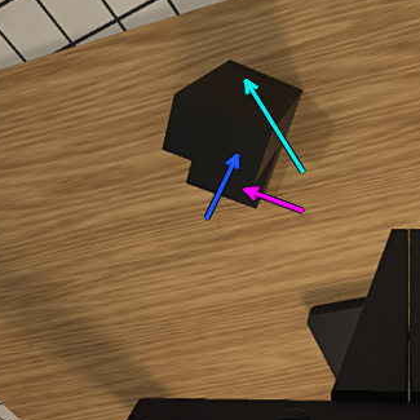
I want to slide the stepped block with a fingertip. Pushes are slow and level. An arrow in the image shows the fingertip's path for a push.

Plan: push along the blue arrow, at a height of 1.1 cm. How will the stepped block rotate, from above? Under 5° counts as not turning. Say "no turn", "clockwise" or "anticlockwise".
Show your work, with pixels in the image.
The push goes from (207, 217) to (236, 155).
In the image, it goes mostly up.
The center of mass is at (239, 131). Projected to the push's height, it's at (247, 123).
The push's line passes through the center of mass.
Pushing up, through the center of mass, slides it with almost no turn.
Answer: no turn
